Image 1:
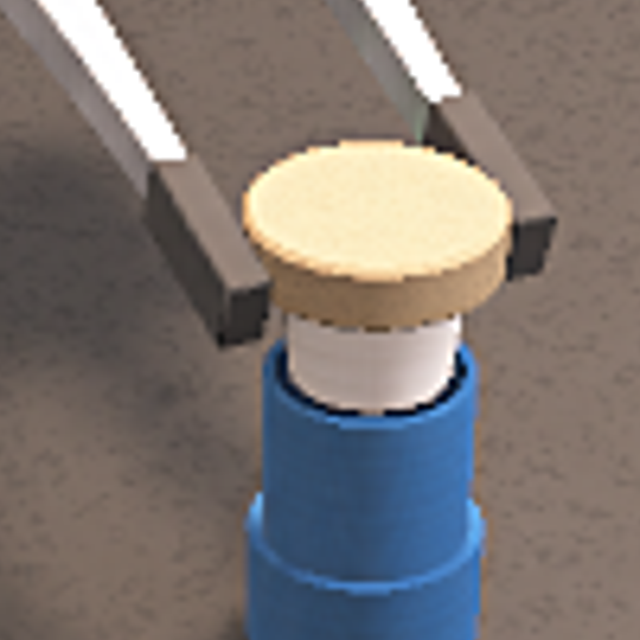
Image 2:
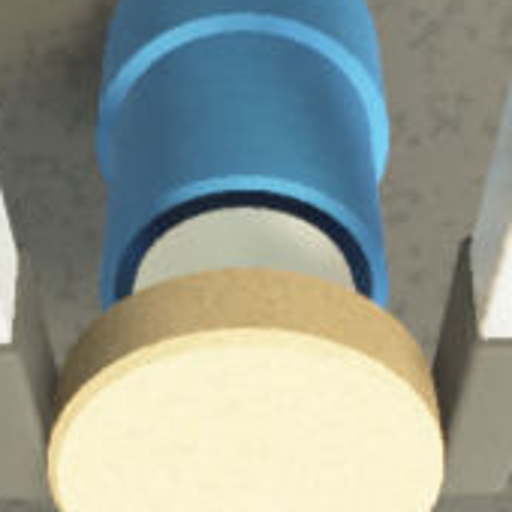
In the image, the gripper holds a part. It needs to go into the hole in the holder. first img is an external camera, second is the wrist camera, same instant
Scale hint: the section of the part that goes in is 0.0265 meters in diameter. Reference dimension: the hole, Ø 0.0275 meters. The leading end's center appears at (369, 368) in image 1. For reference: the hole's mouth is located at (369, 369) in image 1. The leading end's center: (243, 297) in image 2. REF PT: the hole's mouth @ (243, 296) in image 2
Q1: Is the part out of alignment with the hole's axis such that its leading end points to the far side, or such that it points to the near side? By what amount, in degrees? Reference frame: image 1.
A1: 0°
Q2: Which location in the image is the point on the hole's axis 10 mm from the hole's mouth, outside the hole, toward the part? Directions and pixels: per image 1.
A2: (372, 308)
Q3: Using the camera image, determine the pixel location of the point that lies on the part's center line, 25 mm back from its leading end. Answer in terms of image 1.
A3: (375, 214)
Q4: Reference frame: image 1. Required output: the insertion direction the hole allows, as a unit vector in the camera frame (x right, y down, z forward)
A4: [0.01, 0.80, 0.59]
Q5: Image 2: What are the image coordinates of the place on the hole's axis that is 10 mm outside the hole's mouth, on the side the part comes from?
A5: (244, 360)
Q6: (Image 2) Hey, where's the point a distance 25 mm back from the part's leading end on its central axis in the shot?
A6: (245, 471)
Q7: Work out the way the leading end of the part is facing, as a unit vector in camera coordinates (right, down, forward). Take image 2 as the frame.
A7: [0.00, -0.76, 0.65]
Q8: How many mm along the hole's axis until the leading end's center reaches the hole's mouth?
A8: 0 mm
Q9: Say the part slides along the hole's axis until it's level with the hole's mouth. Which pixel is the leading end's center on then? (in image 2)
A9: (243, 296)
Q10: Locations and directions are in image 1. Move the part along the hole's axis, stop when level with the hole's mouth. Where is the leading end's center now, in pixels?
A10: (369, 369)
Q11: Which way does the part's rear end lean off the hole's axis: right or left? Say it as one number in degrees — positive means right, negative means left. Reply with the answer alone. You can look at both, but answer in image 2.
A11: 0
